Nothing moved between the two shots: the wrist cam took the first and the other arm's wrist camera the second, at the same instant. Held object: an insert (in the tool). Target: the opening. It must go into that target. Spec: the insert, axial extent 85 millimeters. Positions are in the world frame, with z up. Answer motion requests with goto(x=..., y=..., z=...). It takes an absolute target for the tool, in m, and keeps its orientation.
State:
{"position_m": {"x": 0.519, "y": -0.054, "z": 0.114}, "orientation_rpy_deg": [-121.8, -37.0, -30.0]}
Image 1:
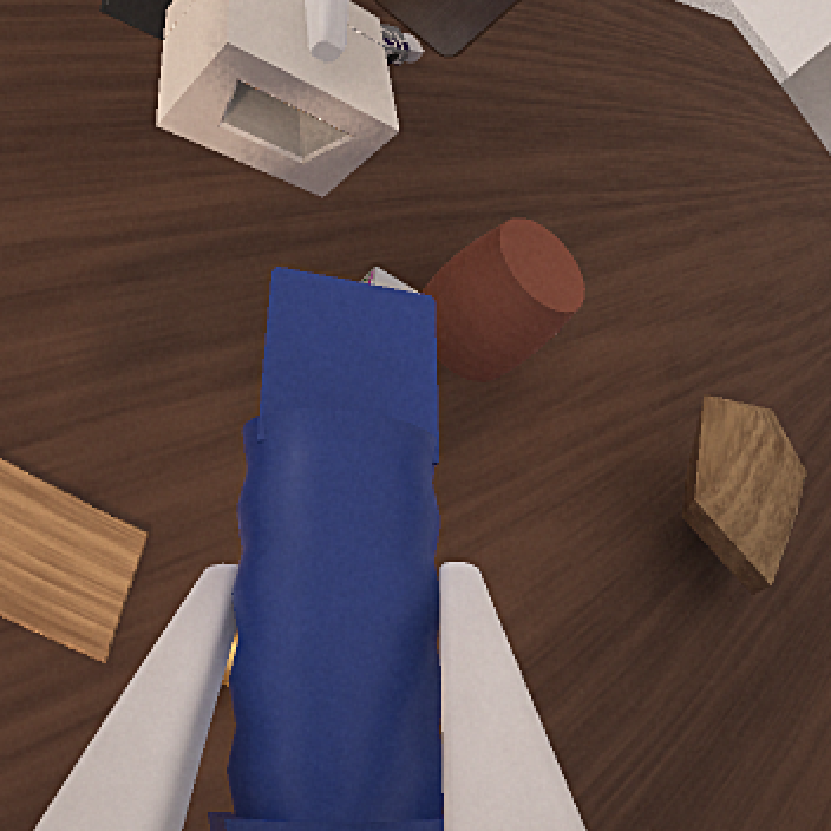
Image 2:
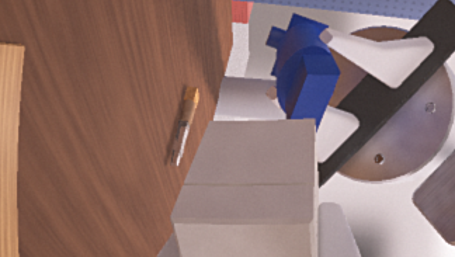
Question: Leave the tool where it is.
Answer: goto(x=0.519, y=-0.054, z=0.114)
